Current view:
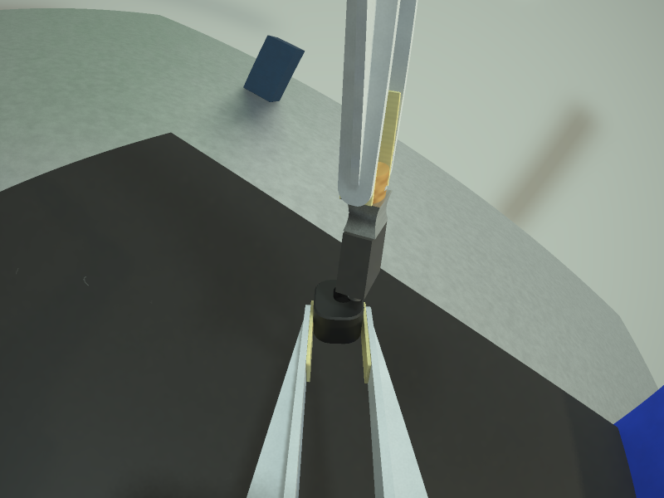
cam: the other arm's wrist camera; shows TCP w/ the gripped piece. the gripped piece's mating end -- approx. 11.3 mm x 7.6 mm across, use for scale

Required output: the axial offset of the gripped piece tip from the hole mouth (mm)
0.3 mm

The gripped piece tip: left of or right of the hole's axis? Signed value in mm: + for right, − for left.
6.4

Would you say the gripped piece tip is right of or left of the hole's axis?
right

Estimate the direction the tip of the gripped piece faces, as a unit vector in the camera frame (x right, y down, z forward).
[-0.07, 0.84, 0.54]

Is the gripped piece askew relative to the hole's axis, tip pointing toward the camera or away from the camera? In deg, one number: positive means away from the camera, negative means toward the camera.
-1

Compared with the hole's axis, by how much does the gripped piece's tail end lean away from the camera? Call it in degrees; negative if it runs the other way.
1

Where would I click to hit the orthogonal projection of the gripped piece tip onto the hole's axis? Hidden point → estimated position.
x=342, y=293

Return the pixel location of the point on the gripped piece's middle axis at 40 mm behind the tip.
x=367, y=214

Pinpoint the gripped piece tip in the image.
x=356, y=293

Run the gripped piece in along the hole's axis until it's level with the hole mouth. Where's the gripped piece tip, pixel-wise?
x=356, y=294

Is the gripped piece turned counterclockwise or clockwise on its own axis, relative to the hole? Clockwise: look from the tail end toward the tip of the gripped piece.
clockwise

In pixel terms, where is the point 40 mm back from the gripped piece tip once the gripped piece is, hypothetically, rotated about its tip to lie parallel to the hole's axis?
x=364, y=215

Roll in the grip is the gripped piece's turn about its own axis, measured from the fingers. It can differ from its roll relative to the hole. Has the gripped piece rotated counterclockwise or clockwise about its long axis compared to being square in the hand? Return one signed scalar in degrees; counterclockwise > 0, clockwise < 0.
0

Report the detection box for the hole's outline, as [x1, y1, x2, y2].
[333, 285, 352, 302]

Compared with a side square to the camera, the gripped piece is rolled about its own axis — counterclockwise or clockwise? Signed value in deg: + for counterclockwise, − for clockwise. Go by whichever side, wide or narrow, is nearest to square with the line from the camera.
-15

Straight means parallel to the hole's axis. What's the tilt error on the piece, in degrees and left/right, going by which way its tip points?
2° left

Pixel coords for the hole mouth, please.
x=342, y=293
